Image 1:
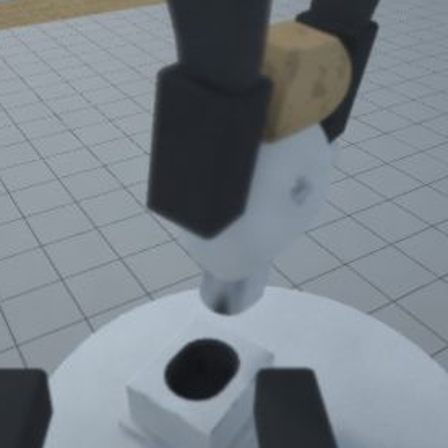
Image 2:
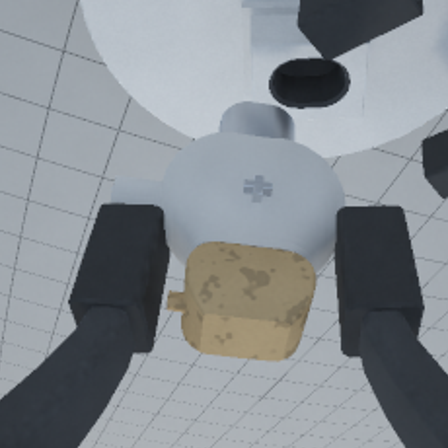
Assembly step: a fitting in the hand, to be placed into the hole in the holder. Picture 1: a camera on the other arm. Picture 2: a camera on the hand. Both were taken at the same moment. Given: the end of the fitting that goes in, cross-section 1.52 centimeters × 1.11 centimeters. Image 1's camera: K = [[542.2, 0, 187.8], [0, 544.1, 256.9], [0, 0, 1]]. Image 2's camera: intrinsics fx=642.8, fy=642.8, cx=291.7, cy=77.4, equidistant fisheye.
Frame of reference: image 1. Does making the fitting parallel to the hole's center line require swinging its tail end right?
No
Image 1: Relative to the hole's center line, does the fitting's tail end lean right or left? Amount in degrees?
Right, 8°
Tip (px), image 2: [257, 124]
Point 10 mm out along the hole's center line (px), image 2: [313, 113]
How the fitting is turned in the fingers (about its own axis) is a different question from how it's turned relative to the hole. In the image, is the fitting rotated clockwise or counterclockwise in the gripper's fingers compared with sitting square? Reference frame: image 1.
clockwise
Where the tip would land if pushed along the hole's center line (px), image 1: [229, 334]
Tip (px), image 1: [231, 293]
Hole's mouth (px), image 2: [309, 83]
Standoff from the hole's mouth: 12.5 mm
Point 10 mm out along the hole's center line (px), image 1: [202, 335]
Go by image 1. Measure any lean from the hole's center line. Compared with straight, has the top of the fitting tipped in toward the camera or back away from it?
It has tipped 2 degrees in toward the camera.
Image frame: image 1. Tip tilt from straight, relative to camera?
2° away from the camera.
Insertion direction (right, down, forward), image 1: [0.02, 0.78, 0.62]
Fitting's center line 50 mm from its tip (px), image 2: [245, 319]
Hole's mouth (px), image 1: [202, 367]
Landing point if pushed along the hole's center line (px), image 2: [257, 87]
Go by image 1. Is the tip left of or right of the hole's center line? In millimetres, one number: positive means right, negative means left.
+5.8
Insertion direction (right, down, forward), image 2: [-0.05, -0.60, 0.80]
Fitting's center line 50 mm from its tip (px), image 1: [286, 59]
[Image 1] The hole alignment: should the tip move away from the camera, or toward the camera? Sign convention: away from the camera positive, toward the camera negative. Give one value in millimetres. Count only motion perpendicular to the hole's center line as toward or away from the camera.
-9.9
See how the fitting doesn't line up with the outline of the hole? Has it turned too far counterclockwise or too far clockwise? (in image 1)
clockwise
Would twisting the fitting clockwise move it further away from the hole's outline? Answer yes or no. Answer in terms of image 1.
Yes
